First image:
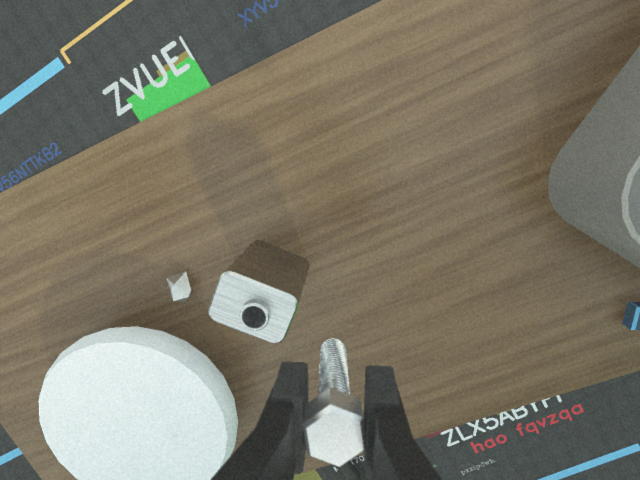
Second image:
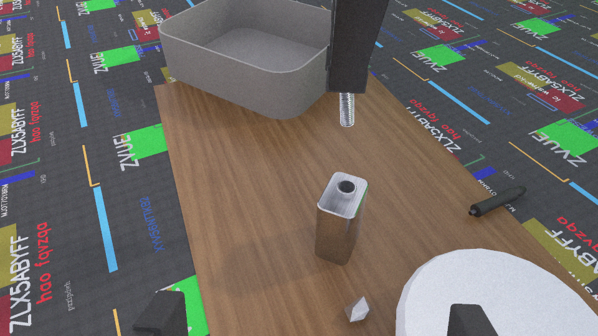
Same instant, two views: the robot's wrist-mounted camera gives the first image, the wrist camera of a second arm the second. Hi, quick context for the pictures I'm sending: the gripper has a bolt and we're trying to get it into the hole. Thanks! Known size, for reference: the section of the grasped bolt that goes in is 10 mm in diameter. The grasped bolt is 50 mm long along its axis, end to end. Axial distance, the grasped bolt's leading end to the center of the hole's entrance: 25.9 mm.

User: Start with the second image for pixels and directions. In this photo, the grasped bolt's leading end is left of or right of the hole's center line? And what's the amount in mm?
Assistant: left, 5.2 mm

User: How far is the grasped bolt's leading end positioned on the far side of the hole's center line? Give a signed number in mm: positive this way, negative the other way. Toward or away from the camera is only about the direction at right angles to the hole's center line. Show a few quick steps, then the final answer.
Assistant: The second image: leading end at [347, 123], hole at [346, 186]
The first image: leading end at [333, 349], hole at [253, 317]
Let g be the gap along the axis, d the offset away from the second image's camera, and s the offset to the right in the second image
s ≈ -5.2 mm
In the second image it looks 44.8 mm out along the axis: 0.68 g + 0.73 d + 0.01 s = 44.8
In the first image it looks 33.0 mm across the axis (right is positive): 0.94 d + 0.35 s = 33.0
Solving: g = 26.2 mm, d = 37.0 mm
=> +37.0

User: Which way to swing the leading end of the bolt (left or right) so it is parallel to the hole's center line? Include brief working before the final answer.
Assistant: Leading end at [347, 123]
20 mm back along its center line: [346, 99]
If it were straight, that would be at [349, 100]
The difference has a component of 3.0 px left
At about 1.48 px/mm, that's 3.0 / 1.48 = 2.0 mm
Its rear end leans asin(2.0 / 20) = 6° that way, so its leading end points right
=> left
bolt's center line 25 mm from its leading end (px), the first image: [333, 384]
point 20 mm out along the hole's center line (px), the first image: [242, 339]
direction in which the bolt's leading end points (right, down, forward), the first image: [0.02, -0.16, 0.99]
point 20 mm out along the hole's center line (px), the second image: [349, 166]
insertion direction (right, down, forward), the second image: [-0.01, 0.71, 0.70]
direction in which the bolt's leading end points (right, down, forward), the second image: [0.09, 0.74, 0.67]
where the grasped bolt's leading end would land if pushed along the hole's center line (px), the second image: [344, 150]
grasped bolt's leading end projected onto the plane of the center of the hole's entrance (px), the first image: [335, 319]

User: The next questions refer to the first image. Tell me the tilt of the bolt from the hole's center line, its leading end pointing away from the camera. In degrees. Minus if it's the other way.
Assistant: +6

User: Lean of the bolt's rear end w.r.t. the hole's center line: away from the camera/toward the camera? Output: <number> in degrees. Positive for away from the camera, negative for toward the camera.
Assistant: -6
